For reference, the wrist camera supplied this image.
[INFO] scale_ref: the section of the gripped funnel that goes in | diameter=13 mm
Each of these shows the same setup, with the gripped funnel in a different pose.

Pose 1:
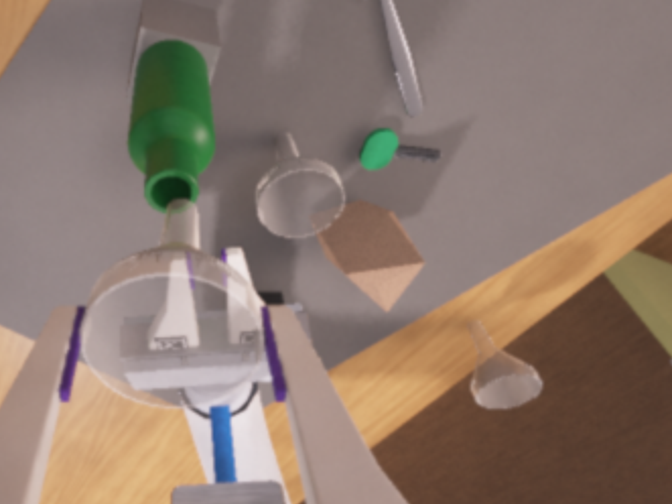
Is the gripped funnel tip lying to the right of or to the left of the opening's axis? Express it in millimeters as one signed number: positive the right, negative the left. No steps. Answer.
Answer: 3.6
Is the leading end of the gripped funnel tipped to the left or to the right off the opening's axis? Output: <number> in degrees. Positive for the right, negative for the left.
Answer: 3
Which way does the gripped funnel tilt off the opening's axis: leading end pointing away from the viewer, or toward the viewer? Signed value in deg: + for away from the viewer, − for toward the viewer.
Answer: 8
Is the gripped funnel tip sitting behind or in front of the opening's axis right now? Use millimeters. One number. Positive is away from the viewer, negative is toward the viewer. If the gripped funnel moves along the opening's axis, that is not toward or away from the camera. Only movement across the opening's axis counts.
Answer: 2.7
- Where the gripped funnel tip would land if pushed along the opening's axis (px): [181, 199]
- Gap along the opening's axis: 7.2 mm

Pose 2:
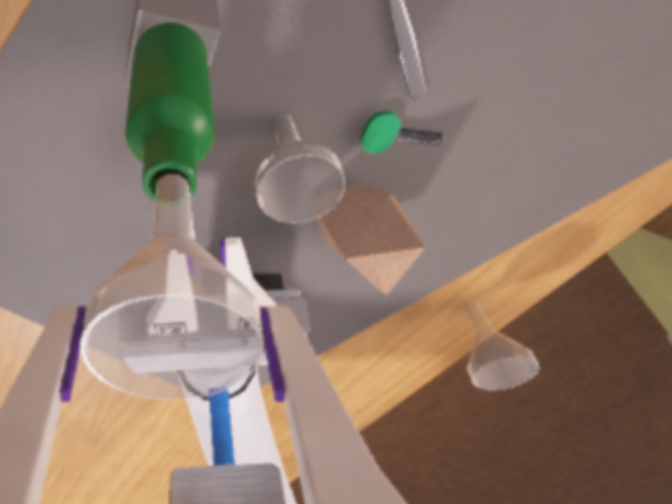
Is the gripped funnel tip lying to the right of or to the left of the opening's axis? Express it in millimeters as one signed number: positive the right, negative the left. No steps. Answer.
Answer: 1.0
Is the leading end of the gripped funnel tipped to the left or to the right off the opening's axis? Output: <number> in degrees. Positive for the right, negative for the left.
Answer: 0
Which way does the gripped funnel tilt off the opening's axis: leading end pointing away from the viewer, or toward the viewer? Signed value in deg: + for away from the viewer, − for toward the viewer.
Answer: 0
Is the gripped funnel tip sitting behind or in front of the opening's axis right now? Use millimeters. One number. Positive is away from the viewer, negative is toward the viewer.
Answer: -4.2
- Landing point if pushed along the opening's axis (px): [172, 175]
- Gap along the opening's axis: 6.4 mm

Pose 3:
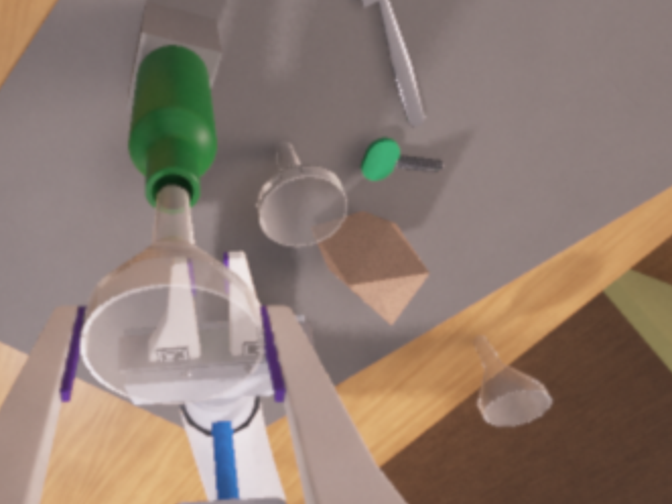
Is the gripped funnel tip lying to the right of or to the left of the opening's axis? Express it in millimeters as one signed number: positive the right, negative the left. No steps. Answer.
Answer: 0.0
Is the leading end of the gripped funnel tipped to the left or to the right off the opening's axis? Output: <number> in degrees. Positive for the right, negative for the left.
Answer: 0
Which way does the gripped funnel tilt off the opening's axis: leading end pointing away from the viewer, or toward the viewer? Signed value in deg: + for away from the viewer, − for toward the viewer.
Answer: 0
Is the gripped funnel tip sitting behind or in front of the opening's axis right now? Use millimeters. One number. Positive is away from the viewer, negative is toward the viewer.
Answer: 0.0
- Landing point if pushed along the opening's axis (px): [172, 192]
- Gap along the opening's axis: 4.0 mm

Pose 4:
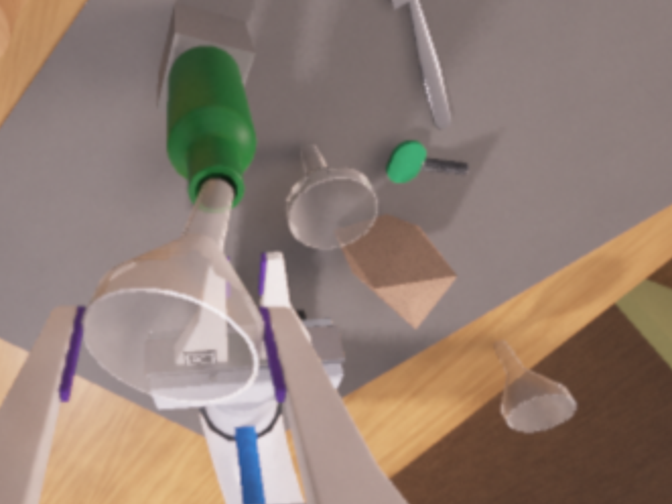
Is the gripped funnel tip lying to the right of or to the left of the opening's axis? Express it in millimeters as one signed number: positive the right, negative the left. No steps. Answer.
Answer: 0.2
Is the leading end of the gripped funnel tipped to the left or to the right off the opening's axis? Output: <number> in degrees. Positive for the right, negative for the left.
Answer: 15
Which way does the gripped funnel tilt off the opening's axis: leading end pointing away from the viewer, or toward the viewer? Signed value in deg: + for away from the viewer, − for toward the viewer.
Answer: -3
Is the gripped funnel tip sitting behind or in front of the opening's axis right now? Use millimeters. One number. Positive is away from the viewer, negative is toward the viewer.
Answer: -2.0
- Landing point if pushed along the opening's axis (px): [216, 185]
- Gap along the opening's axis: 4.1 mm

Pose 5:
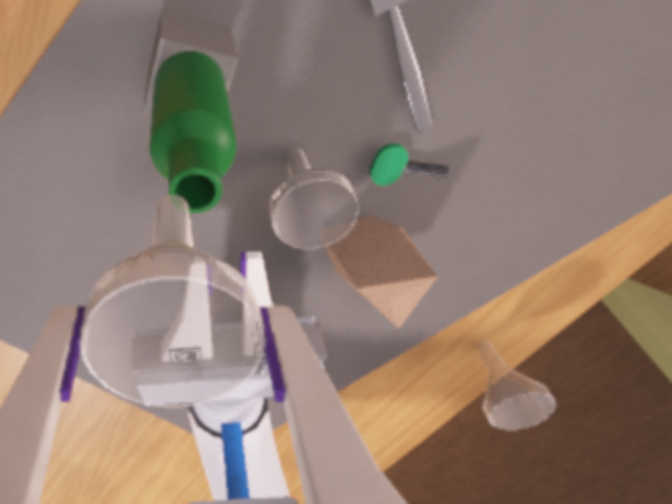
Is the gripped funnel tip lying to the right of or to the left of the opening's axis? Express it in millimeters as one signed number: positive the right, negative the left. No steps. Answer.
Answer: -8.1
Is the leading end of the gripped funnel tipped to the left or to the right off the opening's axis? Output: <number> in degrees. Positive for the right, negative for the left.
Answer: 0
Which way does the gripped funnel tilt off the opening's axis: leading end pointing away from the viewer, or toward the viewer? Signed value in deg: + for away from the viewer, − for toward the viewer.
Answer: 3
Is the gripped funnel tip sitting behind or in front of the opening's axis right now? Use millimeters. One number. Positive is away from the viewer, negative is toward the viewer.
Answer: 0.6
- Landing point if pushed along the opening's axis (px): [172, 194]
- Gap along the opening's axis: 8.5 mm

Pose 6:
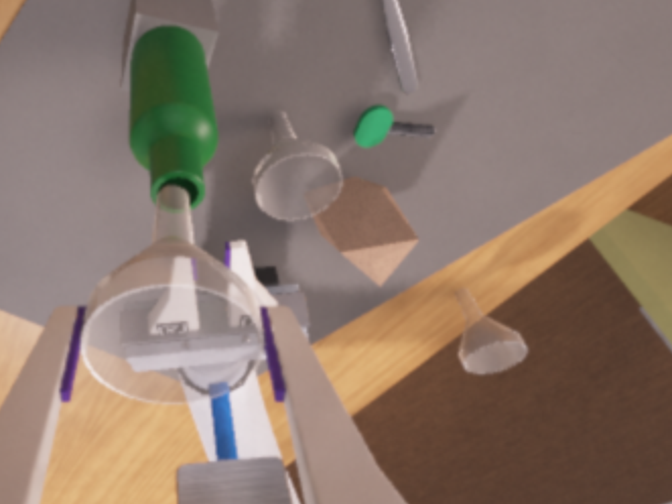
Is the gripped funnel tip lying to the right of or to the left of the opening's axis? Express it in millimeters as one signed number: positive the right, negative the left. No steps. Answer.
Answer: -1.9
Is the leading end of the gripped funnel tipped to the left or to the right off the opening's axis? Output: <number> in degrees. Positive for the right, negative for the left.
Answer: 2
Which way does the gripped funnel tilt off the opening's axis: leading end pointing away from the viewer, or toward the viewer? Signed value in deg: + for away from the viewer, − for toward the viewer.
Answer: 7
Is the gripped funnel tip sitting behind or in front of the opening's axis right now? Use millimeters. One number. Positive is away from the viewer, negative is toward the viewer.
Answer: -2.2
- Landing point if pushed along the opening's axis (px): [171, 189]
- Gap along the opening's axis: 5.0 mm

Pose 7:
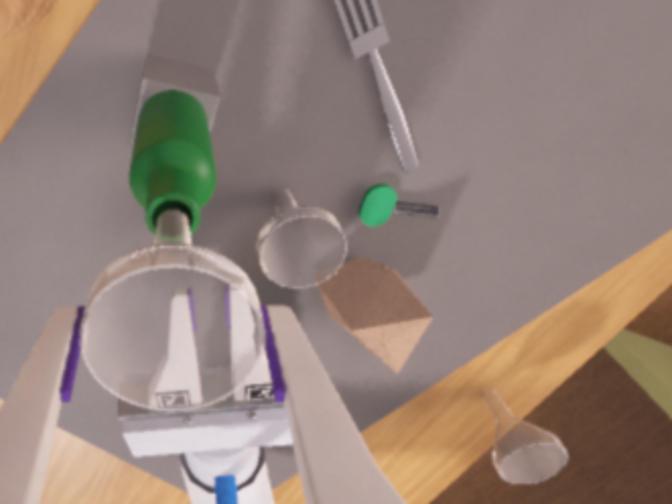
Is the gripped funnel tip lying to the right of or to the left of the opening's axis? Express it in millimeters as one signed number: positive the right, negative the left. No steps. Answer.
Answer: 0.0
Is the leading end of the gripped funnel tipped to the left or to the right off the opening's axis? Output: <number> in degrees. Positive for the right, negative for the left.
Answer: 0
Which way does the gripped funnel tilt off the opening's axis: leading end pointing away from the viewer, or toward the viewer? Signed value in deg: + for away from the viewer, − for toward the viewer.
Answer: 3
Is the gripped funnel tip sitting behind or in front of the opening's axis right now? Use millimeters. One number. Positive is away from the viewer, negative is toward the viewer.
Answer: 1.8
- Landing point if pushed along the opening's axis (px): [172, 223]
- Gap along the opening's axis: 0.4 mm

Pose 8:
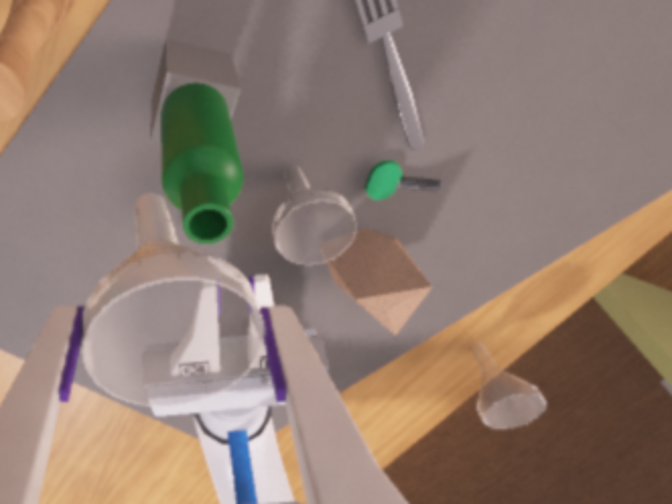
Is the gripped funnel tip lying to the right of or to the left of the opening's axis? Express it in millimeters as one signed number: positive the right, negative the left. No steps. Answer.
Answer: -19.9
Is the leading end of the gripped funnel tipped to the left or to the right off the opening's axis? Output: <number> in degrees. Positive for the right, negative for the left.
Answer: -6
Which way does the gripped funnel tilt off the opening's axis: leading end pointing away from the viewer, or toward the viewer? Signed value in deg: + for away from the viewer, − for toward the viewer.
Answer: 2
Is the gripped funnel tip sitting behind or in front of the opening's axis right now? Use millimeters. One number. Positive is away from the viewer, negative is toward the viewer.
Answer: -17.8
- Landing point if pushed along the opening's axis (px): [150, 187]
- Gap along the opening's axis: 11.7 mm
